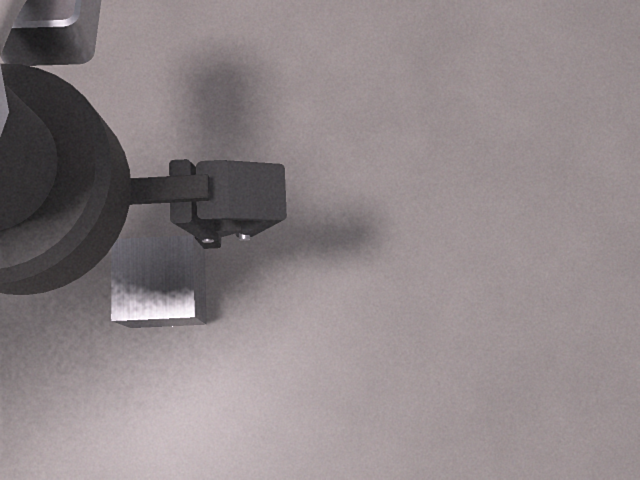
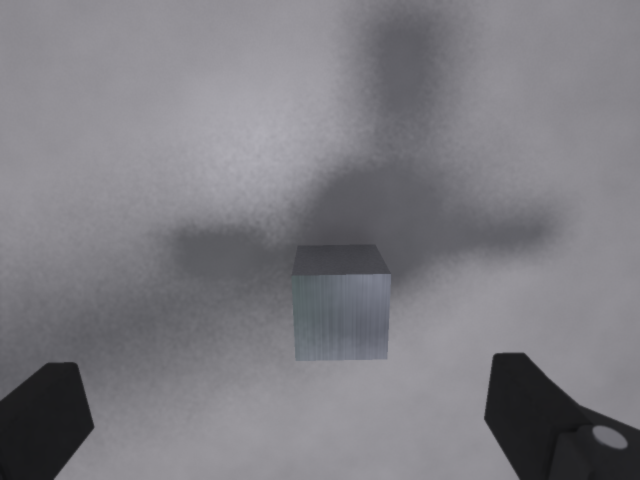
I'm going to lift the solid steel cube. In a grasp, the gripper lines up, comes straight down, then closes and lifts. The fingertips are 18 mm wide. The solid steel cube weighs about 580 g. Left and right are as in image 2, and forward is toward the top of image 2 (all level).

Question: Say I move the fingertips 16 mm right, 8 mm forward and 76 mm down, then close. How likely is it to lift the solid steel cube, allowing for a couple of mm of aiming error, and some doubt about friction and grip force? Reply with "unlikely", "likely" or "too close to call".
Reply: likely

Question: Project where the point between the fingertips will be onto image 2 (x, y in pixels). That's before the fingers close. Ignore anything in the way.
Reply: [335, 260]

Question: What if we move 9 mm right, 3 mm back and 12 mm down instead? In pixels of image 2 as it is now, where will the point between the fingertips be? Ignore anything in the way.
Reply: [320, 369]

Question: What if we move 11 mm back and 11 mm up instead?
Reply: [282, 461]
